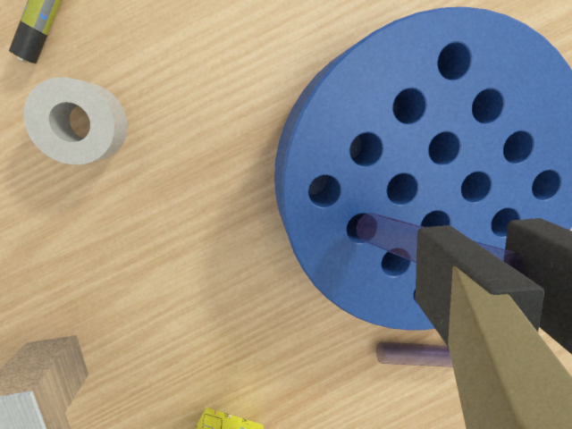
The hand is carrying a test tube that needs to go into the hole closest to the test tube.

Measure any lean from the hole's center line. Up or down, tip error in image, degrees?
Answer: Down 4°
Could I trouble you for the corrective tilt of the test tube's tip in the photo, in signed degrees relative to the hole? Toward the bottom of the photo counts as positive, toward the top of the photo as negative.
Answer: -4°
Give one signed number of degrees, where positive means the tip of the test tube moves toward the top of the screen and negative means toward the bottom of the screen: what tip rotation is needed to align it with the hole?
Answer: 4
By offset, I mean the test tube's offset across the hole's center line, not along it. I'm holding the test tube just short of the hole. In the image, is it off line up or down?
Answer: up
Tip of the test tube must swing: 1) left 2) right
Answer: 2
